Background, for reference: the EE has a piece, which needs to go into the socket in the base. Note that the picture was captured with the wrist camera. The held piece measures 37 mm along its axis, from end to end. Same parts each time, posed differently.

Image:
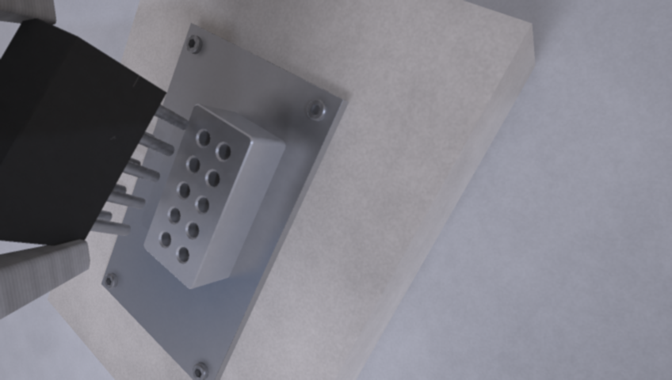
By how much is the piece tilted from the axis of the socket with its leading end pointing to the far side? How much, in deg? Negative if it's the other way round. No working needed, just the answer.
9
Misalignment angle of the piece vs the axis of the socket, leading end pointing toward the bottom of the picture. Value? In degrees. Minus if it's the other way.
14
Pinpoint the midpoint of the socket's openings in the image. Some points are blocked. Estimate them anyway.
(192, 197)
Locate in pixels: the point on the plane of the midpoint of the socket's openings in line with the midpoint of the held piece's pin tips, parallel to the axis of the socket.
(164, 171)

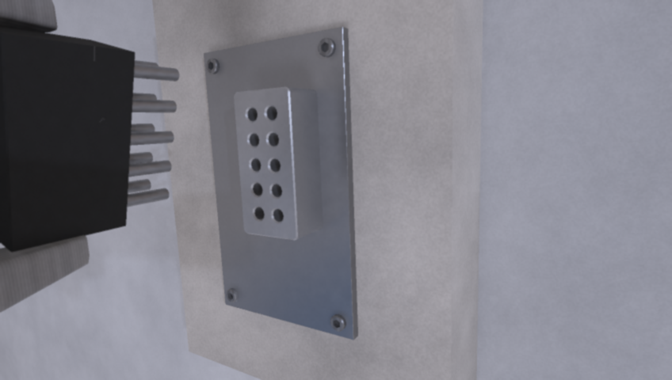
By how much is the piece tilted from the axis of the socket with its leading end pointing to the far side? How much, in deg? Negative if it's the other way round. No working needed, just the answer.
0
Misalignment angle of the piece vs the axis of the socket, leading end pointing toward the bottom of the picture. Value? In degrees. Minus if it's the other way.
0
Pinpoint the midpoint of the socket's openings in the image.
(264, 165)
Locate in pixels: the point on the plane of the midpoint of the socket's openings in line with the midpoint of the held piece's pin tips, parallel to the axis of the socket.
(237, 130)

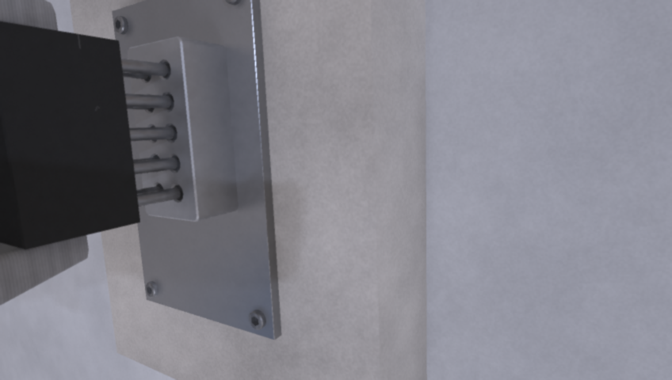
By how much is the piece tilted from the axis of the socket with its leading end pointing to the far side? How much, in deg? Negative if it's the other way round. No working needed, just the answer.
0
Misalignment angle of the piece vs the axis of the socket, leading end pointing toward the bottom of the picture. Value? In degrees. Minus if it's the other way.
0
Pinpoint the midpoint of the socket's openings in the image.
(161, 133)
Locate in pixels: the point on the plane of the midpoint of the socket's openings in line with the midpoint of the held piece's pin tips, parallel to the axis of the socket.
(161, 133)

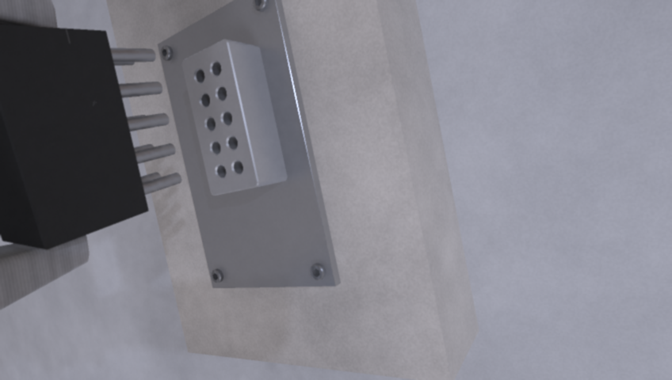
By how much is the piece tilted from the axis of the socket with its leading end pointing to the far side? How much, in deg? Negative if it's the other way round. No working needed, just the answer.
4
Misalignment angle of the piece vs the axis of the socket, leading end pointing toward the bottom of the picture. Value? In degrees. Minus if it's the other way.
-7
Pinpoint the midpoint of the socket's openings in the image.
(218, 121)
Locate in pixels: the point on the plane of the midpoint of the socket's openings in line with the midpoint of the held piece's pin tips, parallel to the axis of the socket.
(226, 119)

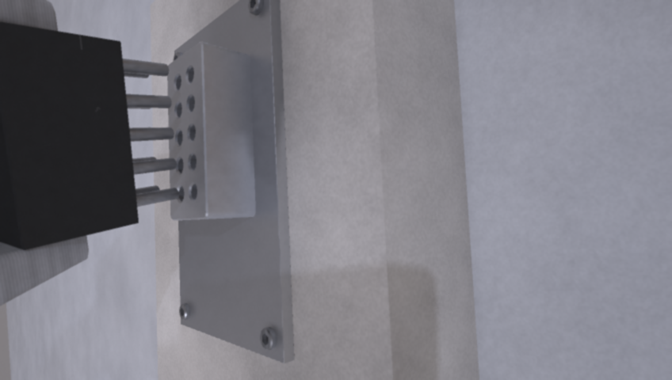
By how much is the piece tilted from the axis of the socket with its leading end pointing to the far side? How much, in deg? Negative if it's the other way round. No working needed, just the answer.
15
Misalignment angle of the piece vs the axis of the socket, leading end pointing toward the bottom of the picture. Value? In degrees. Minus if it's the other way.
-7
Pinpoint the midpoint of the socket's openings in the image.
(184, 135)
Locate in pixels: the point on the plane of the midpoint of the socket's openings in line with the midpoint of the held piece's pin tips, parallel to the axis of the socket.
(184, 135)

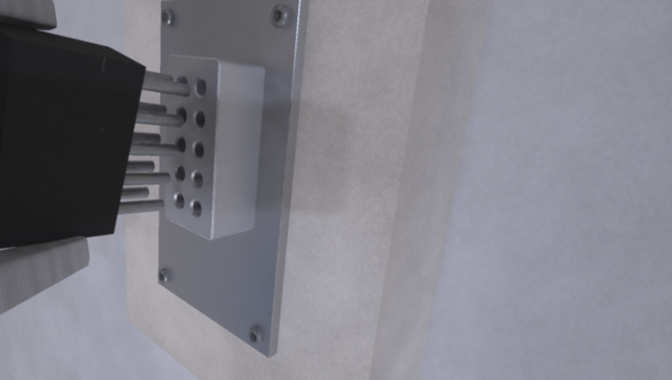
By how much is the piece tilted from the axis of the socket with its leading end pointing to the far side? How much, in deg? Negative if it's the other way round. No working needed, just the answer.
2
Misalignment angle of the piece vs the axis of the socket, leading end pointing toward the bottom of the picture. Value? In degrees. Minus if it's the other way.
5
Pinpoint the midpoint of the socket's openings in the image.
(188, 147)
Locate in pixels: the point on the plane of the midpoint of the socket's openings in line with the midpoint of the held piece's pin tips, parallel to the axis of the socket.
(179, 144)

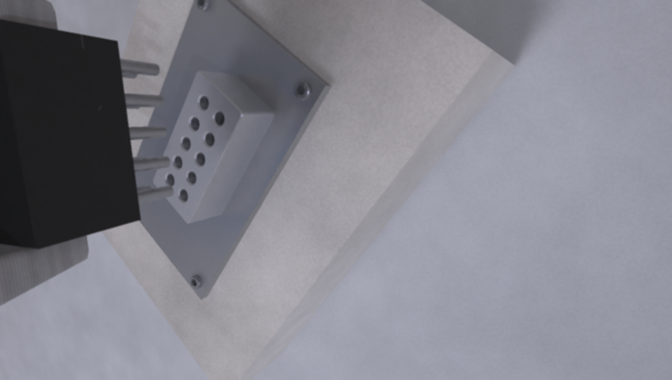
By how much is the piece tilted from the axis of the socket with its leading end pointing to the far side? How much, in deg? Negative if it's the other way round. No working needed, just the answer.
8
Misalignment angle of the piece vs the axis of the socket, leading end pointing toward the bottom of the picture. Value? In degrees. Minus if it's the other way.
-1
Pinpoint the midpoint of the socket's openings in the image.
(192, 151)
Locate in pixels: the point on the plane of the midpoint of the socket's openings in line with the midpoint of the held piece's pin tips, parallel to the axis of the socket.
(207, 130)

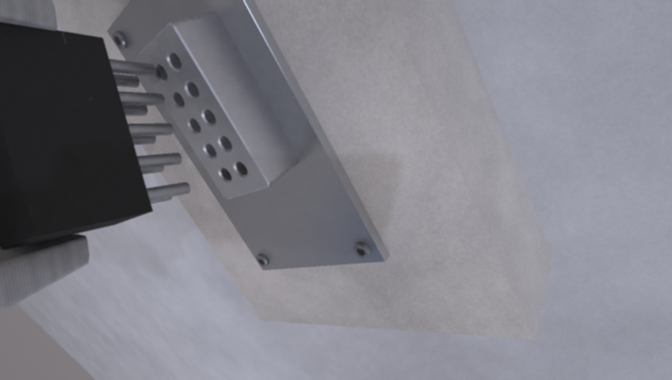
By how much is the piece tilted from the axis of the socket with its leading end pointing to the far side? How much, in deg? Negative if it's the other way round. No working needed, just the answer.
9
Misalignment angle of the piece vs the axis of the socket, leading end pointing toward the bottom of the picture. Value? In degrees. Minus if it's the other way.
20
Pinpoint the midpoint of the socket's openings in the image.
(201, 122)
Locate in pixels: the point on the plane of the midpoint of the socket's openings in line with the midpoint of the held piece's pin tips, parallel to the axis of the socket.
(185, 121)
